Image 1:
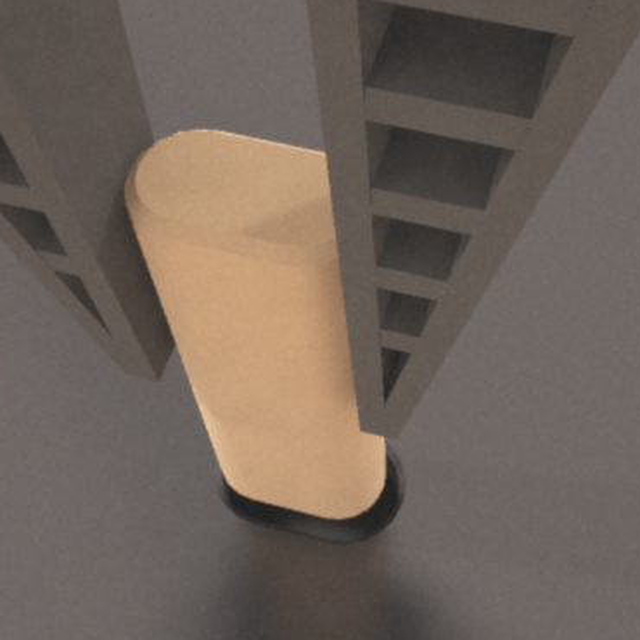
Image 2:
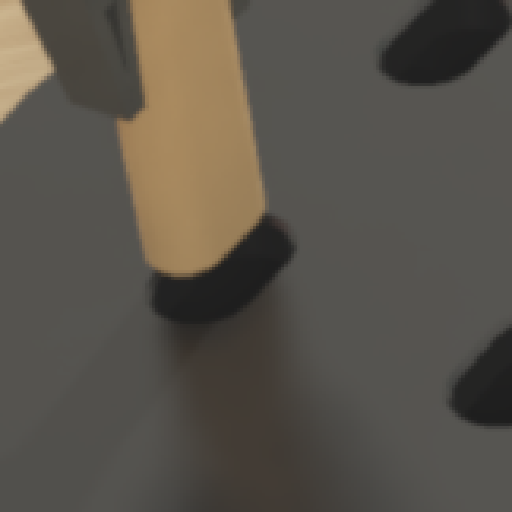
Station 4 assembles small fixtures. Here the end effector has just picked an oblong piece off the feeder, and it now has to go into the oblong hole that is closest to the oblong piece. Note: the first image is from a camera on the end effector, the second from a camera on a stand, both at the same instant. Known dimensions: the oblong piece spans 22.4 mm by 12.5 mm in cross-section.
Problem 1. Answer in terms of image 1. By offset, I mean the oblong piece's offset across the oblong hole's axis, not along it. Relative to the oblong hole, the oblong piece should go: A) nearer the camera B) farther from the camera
B
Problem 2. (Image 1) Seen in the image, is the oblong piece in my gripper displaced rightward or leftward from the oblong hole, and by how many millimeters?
Leftward, 0.6 mm
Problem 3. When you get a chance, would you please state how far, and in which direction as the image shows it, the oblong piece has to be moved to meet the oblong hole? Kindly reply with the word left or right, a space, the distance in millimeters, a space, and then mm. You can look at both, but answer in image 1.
right 0.6 mm
